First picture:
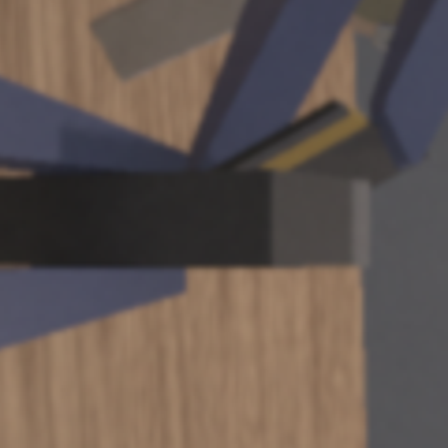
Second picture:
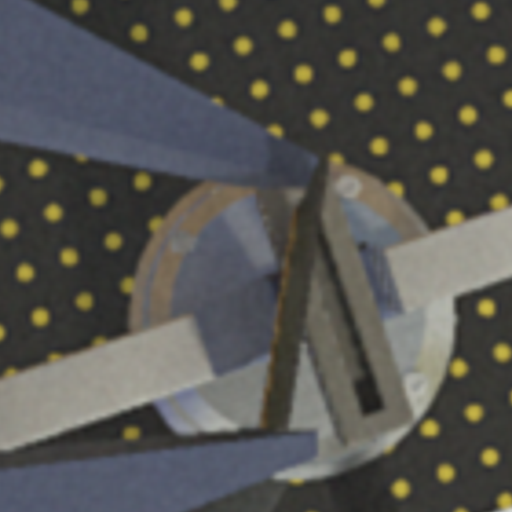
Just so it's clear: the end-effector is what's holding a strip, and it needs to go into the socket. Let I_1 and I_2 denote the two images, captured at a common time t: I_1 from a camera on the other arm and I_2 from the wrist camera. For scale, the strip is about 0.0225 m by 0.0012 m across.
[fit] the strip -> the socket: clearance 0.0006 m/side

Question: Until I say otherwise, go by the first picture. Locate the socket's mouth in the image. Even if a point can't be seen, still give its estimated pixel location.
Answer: [229, 225]
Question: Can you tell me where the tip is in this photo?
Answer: [238, 159]
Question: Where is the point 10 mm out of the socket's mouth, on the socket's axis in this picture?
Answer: [269, 227]
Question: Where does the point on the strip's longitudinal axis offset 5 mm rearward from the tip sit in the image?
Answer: [255, 165]
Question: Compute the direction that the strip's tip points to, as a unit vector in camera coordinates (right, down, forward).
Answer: [-0.34, -0.07, -0.94]
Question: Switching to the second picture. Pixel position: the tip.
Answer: [279, 328]
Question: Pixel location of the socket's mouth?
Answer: [336, 304]
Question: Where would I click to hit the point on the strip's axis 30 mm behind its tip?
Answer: [300, 296]
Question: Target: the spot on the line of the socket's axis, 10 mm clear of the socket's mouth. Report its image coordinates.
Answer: [341, 301]
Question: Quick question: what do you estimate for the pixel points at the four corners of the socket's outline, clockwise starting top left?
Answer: [289, 200], [310, 193], [384, 407], [362, 415]
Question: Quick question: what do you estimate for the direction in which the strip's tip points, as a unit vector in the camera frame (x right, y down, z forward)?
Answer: [-0.16, 0.12, 0.98]
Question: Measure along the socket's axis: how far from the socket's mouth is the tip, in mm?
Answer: 1.2 mm
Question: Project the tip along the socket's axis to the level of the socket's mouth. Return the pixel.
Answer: [279, 328]
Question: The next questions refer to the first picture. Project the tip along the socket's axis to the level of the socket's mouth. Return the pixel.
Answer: [233, 158]
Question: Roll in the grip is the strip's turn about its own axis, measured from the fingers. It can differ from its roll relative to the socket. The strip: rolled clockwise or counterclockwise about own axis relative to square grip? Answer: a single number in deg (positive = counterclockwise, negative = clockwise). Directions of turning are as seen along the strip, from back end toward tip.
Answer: -8
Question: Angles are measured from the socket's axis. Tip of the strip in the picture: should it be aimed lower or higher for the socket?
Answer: lower
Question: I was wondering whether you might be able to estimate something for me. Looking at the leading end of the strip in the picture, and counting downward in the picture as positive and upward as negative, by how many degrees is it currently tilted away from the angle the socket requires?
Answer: -4°
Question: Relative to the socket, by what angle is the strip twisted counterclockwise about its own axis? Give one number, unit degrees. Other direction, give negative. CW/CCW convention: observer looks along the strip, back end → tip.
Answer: -28
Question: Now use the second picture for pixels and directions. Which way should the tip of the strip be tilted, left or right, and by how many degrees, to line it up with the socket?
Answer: Right, 3 degrees
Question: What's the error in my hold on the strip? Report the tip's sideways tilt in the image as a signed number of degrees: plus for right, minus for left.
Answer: -3°
